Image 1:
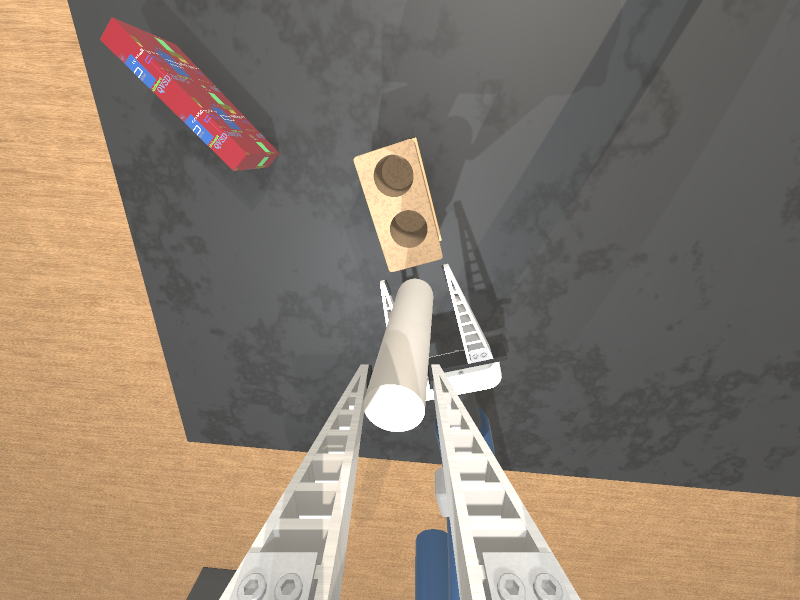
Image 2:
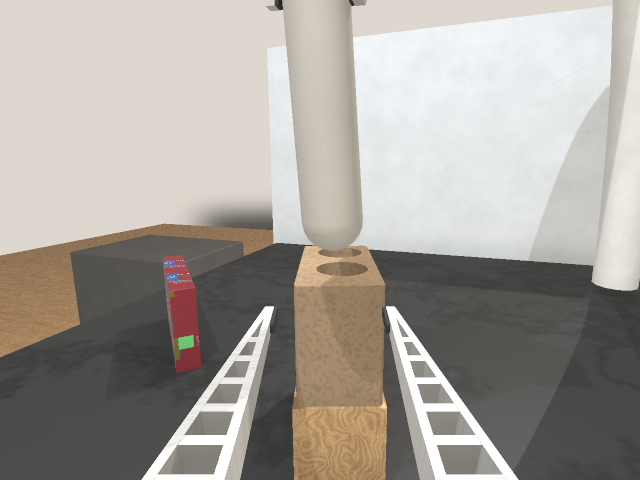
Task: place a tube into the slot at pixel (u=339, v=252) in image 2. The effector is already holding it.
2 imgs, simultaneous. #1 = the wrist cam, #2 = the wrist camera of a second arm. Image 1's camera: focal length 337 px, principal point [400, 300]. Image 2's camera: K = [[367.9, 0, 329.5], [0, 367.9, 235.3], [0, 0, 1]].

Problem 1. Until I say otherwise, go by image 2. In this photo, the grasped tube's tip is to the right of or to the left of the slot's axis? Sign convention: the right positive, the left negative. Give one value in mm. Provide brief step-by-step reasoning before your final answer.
Tip at [334, 249], slot at [339, 252]
Gap along the axis ≈ 20.8 mm
Pushed straight in, it lands at [334, 293]
Its miss has a component of 5.1 px to the left
Scale that way ≈ 1.77 px/mm
Offset = 5.1 / 1.77 = 2.9 mm
Answer: -2.9

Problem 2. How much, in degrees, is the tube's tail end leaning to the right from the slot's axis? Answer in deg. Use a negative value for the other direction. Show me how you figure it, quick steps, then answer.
Tip at [334, 249]
50 mm back along its center line: [326, 132]
If it were straight, that would be at [334, 132]
The difference has a component of 8.1 px to the left
At about 2.39 px/mm, that's 8.1 / 2.39 = 3.4 mm
Its tail end leans asin(3.4 / 50) = 4° that way, so its tip points to the right
Answer: -4

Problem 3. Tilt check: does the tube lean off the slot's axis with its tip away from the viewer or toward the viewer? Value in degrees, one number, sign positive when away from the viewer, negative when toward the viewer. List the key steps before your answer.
If it were straight, the tube would be seen about 77° from end-on
It's seen about 77° from end-on
Its tail end leans 77 - 77 = 0°
Answer: 0

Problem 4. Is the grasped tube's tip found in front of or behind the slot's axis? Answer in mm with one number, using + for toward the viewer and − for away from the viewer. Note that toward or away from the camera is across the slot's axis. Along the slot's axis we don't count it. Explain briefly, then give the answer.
Tip at [334, 249], slot at [339, 252]
Gap along the axis ≈ 20.8 mm
Pushed straight in, it lands at [334, 293]
Its miss has a component of 40.2 px toward the viewer
Scale that way ≈ 0.49 px/mm
Offset = 40.2 / 0.49 = 82.0 mm
Answer: 82.0
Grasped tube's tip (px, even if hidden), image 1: [416, 289]
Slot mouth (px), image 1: [393, 176]
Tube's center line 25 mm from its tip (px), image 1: [413, 303]
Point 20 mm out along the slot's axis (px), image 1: [391, 178]
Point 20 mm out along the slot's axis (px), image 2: [339, 222]
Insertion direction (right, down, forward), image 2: [0.00, 0.98, 0.19]
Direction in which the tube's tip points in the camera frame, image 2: [0.07, 0.98, 0.20]
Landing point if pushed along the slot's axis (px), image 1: [416, 280]

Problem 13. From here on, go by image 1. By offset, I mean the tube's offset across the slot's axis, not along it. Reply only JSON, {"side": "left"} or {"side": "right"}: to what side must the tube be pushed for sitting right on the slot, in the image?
{"side": "left"}

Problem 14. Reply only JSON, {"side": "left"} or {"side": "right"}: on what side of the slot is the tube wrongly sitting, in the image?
{"side": "right"}
